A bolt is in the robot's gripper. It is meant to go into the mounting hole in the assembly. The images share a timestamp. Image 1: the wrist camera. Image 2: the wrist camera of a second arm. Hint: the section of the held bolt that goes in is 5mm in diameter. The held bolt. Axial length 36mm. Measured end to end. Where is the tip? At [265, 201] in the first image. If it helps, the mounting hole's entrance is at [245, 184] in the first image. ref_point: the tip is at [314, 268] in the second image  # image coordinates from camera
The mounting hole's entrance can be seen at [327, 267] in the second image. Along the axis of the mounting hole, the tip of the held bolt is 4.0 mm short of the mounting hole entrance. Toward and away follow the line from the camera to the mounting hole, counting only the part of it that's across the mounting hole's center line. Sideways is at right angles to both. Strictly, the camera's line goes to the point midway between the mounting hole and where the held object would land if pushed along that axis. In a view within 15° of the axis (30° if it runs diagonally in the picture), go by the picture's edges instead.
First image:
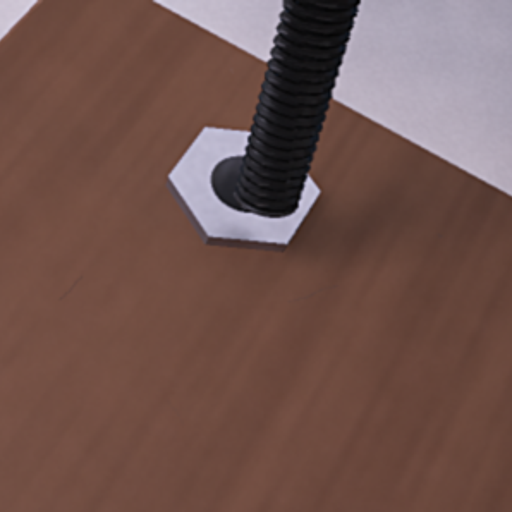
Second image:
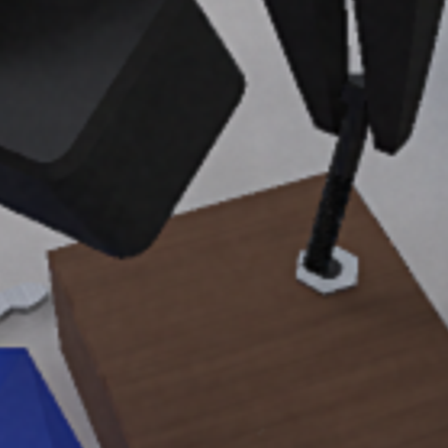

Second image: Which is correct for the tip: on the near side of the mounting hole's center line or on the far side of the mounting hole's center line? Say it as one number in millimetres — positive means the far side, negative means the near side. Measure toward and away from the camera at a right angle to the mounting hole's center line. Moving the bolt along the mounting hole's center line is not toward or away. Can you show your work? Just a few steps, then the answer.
The second image: tip at [314, 268], mounting hole at [327, 267]
The first image: tip at [265, 201], mounting hole at [245, 184]
Let g be the gap along the axis, d the offset away from the second image's camera, and s the offset to the right in the second image
s ≈ -2.4 mm
In the second image it looks -0.3 mm out along the axis: 0.69 g + 0.73 d = -0.3
In the first image it looks 1.9 mm across the axis (right is positive): -0.8 d + 0.6 s = 1.9
Solving: g = 4.0 mm, d = -4.2 mm
Final answer: -4.2

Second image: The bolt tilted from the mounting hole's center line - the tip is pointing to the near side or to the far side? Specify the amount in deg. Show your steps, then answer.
If it were straight, the bolt would be seen about 43° from end-on
It's seen about 62° from end-on
Its rear end leans 62 - 43 = 19° to the far side, so its tip points to the near side
Final answer: 19° to the near side
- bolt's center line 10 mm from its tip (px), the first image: [301, 73]
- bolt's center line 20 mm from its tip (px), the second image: [343, 168]
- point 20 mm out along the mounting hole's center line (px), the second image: [333, 187]
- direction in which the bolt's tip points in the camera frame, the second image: [-0.18, 0.85, 0.49]
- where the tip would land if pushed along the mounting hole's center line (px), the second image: [313, 283]
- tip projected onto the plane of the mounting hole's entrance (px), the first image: [250, 233]
